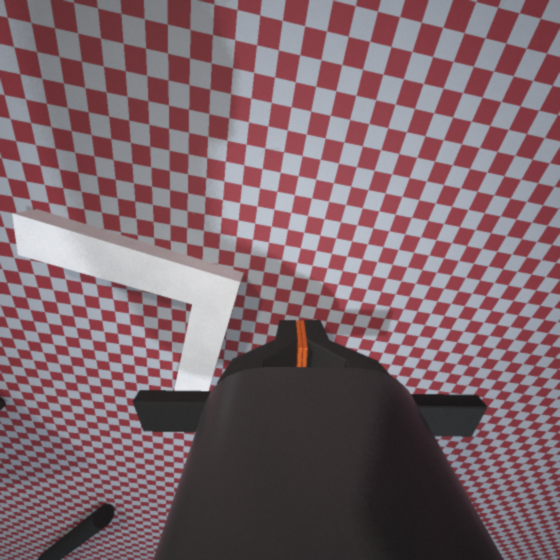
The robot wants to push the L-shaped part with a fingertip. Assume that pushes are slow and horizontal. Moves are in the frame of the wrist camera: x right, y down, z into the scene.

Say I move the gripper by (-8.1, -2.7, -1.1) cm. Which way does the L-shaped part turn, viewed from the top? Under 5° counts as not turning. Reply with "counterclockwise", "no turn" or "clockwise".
counterclockwise
